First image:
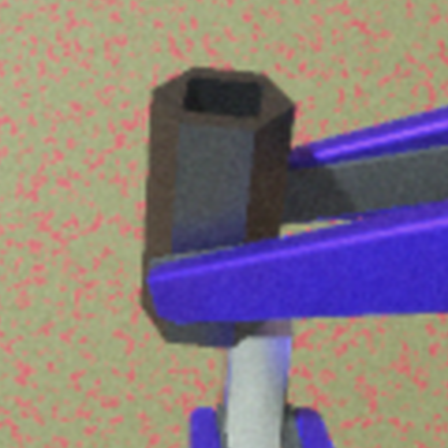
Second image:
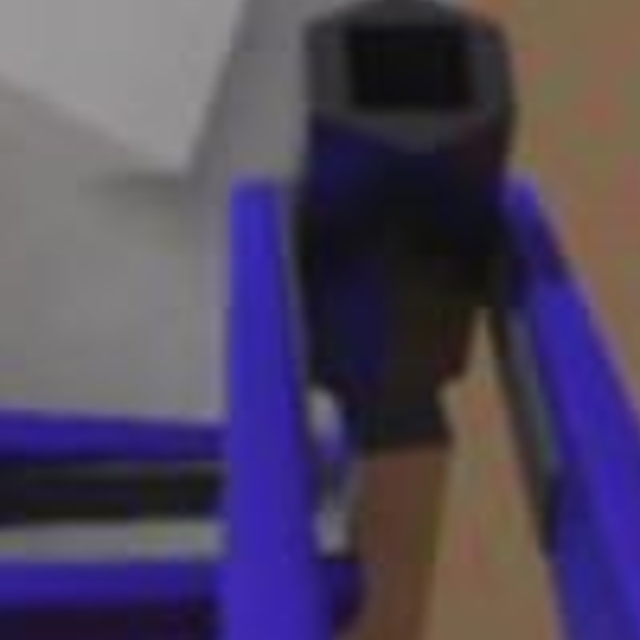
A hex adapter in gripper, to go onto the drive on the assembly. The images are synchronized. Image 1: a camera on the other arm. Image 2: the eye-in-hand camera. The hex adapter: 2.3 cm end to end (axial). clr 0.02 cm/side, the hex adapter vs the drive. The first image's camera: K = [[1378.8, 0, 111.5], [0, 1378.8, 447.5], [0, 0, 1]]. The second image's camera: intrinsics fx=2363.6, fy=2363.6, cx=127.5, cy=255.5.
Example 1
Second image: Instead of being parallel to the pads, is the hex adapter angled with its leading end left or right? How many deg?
1° left
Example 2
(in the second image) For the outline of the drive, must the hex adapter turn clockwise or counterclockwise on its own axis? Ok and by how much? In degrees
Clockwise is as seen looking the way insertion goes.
9° counterclockwise
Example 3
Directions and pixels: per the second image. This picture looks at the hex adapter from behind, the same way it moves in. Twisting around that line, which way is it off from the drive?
Clockwise.
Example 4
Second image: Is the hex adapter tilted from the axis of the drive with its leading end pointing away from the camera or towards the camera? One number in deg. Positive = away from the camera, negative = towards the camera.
1
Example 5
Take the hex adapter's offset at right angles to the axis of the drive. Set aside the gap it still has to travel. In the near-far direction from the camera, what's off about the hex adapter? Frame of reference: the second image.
It's too far from the camera.
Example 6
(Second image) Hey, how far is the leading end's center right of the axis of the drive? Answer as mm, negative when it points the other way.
-1.6
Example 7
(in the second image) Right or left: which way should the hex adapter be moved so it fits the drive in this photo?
right
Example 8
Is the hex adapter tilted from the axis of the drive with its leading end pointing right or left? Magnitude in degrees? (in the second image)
1° left
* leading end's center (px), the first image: (204, 315)
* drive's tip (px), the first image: (259, 317)
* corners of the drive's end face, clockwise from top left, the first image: (224, 298), (288, 298), (294, 337), (228, 337)
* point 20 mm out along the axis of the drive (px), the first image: (275, 134)
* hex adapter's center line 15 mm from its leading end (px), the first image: (216, 179)
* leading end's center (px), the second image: (371, 338)
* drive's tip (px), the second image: (390, 409)
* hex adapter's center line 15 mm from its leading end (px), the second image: (394, 170)
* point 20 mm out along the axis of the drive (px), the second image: (418, 175)
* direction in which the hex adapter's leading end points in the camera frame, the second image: [-0.01, 0.65, 0.76]
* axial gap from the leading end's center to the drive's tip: 0.3 mm
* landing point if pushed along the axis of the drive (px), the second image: (370, 341)
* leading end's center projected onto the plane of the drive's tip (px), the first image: (204, 317)
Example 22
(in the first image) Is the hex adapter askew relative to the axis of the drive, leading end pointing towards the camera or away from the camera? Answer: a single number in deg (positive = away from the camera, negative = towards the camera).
-1
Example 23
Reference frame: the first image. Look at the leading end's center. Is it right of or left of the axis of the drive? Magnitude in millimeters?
5.3 mm left
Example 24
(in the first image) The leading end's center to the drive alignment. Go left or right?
right
